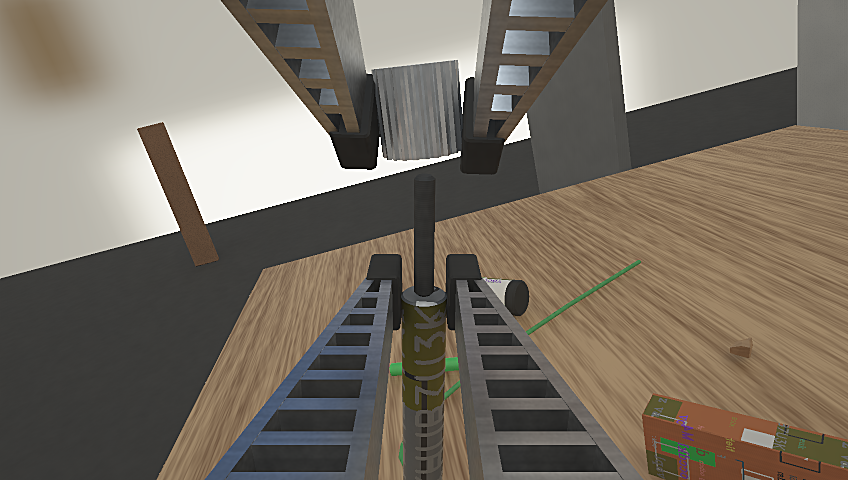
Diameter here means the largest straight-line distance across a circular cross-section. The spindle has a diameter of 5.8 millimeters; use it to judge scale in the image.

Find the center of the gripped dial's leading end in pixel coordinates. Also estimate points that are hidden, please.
[423, 152]
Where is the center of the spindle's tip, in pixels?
[424, 175]
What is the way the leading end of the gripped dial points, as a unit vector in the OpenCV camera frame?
[0.11, 0.94, 0.34]
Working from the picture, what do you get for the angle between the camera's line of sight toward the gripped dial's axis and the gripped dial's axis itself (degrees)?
80
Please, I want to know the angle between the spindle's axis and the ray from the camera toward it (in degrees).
77
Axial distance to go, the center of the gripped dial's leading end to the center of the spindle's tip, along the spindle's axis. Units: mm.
7.5 mm
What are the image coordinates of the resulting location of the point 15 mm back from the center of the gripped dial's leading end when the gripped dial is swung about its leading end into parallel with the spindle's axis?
[424, 89]
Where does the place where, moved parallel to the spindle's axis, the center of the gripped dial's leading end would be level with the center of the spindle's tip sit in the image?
[423, 181]
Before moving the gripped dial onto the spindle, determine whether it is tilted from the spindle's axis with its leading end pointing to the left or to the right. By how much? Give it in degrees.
6° right
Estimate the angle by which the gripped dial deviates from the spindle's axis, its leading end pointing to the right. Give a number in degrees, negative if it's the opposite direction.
6
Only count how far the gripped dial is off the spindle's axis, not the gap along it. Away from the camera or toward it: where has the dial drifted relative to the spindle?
Toward it
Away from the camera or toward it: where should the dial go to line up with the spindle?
Away from it
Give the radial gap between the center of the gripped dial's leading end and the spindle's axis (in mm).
7.3
